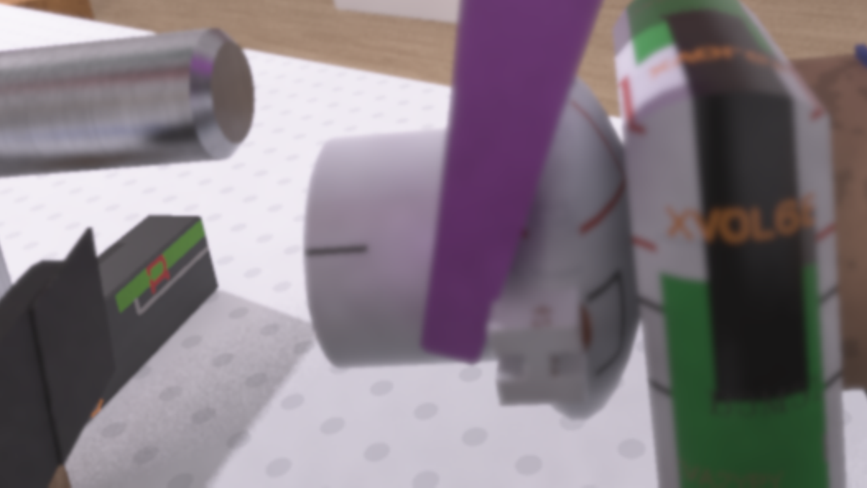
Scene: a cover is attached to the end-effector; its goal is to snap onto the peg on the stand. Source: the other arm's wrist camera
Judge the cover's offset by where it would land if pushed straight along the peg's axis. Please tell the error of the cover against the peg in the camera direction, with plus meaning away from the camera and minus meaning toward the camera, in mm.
-18.3 mm
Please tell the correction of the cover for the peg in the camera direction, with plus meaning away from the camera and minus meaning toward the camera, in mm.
+18.3 mm
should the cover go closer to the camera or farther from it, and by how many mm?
farther from the camera, 18.3 mm
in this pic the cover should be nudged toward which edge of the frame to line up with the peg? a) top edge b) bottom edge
a
